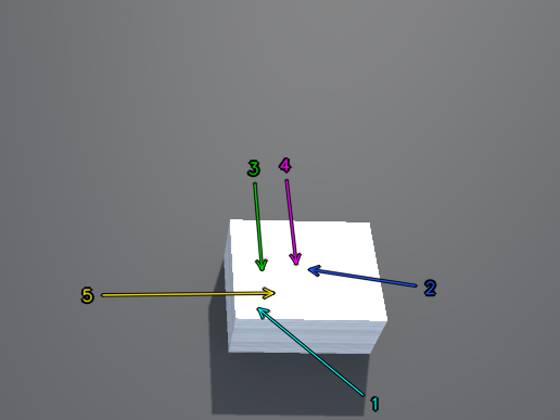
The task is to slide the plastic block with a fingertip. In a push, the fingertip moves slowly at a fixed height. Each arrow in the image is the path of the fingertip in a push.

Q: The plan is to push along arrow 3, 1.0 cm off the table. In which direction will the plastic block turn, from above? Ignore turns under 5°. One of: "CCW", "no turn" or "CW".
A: CCW
